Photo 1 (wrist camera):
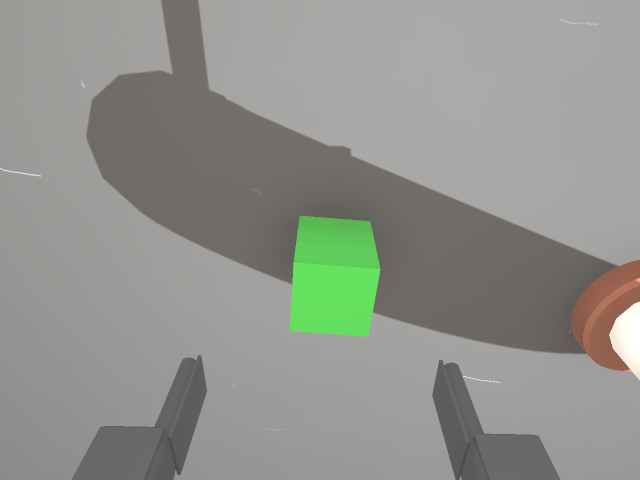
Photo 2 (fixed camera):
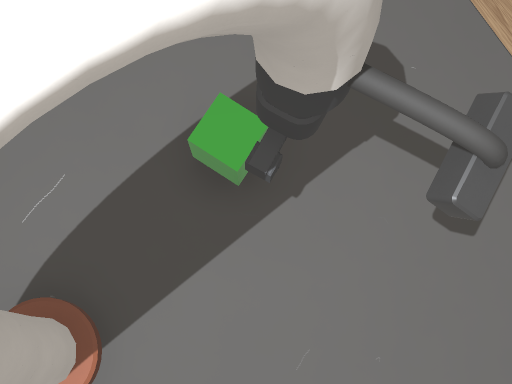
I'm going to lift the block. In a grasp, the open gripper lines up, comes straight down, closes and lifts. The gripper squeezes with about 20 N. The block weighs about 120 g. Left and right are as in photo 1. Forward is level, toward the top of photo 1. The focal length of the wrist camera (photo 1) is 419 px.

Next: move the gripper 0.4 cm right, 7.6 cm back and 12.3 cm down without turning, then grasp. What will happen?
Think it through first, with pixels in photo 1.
Open fingertips: (274, 313) and (381, 315)
Their height above the table: 3.8 cm
Way in: clear.
The fingers overlap it by 2.1 cm from their tips.
Width at the pads: 4.6 cm
Once gripped, the pads press on it head-on.
Weight: about 120 g
Center of mass: (332, 272), 2.3 cm horizontally from the middle of where it's gripped
The pads can hold that.
Answer: It's held firmly, and lifts cleanly.

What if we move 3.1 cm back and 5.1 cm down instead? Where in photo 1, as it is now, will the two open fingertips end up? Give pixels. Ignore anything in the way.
(243, 336) and (399, 339)

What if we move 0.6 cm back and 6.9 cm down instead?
(245, 266) and (398, 269)

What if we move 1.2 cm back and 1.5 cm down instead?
(220, 365) and (421, 369)

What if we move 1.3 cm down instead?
(214, 343) and (426, 347)

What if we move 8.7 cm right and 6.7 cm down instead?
(443, 258) and (601, 261)

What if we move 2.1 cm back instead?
(213, 420) and (426, 424)

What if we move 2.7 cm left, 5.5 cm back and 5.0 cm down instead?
(189, 377) and (336, 380)
